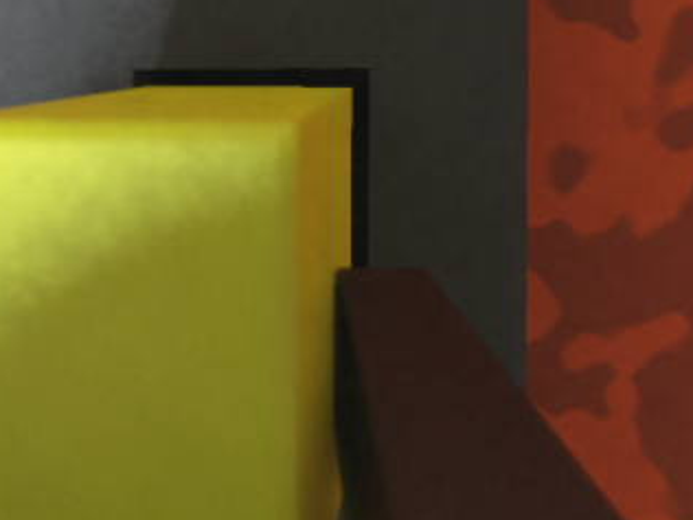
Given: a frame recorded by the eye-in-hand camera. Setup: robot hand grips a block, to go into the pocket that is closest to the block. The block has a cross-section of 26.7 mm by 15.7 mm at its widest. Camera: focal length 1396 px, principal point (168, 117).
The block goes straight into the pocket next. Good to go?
Yes. It's lined up and straight, so push it straight in.
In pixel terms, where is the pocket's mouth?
(249, 259)
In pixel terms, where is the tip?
(248, 261)
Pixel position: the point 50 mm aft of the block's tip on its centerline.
(105, 446)
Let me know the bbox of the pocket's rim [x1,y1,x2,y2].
[133, 68, 369, 453]
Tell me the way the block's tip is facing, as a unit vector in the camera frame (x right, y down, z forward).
[0.17, -0.05, 0.98]
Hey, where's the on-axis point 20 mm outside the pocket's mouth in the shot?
(204, 301)
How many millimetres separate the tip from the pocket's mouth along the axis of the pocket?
Can't tell exactly when looking along the axis: probably 0 to 4 mm. A side view would settle it.
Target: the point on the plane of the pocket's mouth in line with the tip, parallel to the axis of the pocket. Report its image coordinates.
(249, 260)
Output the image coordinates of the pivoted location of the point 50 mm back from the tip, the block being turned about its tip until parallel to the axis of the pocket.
(76, 423)
